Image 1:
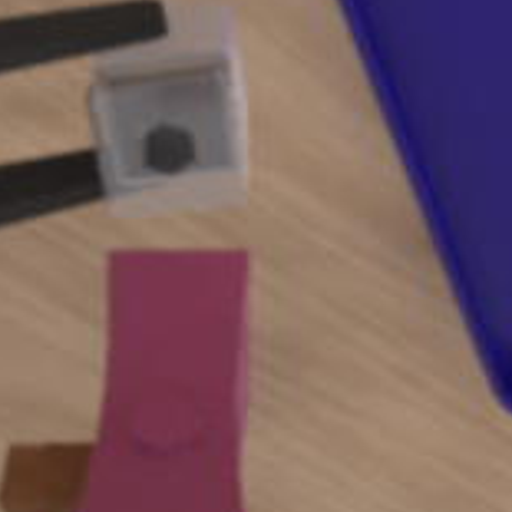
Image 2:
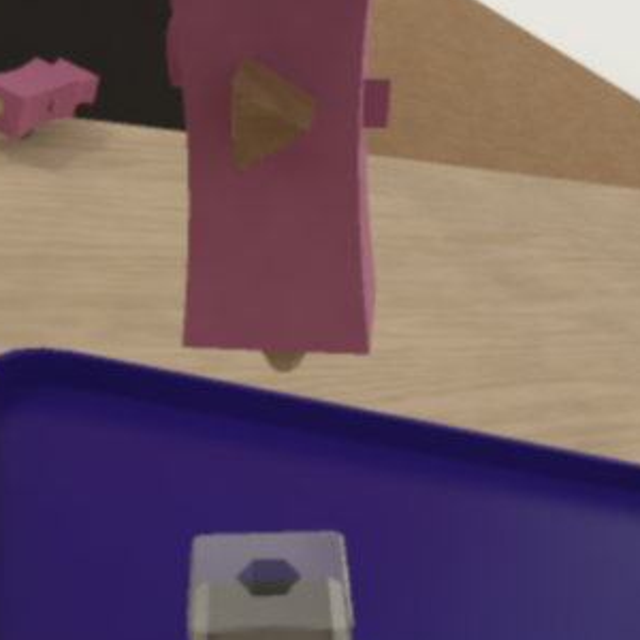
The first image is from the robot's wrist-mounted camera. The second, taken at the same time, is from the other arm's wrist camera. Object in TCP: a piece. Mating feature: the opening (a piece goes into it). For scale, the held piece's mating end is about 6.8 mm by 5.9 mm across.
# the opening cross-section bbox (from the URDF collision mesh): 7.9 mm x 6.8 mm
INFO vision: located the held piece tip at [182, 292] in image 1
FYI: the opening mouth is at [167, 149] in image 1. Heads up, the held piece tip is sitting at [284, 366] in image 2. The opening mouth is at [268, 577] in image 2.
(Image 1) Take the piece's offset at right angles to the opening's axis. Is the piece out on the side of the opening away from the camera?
Yes
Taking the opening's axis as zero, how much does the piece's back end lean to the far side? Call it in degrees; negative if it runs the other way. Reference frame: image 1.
0
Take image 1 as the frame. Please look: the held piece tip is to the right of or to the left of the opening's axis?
Right
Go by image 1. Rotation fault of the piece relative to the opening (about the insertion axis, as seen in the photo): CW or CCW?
CW
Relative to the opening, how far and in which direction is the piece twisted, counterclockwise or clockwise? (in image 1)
It's twisted 8° clockwise.
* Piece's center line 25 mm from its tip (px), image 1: [171, 459]
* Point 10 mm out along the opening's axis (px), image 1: [162, 193]
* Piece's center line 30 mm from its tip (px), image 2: [279, 63]
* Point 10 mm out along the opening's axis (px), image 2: [266, 509]
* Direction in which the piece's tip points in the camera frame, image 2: [0.02, 0.78, 0.62]
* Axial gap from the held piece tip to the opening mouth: 26.7 mm
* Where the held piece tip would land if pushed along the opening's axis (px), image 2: [287, 561]
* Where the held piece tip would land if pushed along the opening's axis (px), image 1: [192, 162]
